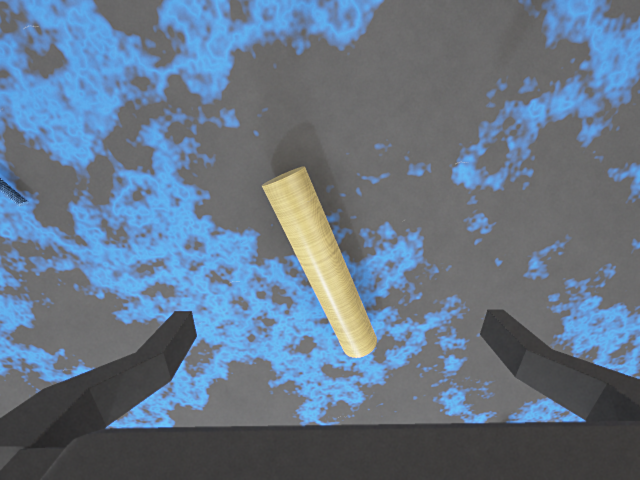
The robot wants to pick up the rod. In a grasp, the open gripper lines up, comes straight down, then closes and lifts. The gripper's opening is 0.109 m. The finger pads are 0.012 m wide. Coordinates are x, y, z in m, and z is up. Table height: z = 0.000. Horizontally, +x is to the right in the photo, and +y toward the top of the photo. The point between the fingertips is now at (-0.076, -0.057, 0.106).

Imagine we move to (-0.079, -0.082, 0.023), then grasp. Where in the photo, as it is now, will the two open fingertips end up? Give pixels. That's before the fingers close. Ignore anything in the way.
(248, 272) and (401, 272)

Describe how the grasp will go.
It slips out of the fingers as they lift.

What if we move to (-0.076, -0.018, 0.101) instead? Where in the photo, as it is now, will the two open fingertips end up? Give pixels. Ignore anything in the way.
(179, 222) and (501, 223)

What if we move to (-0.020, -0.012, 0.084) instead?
(343, 191) and (615, 193)

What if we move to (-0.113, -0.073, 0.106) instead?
(109, 358) and (385, 356)

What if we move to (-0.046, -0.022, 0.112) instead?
(266, 244) and (621, 244)

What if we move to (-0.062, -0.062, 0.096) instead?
(241, 319) and (499, 317)

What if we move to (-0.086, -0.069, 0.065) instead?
(212, 290) and (415, 289)

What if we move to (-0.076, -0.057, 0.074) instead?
(222, 279) and (444, 279)

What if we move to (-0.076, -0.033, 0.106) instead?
(182, 268) and (499, 268)
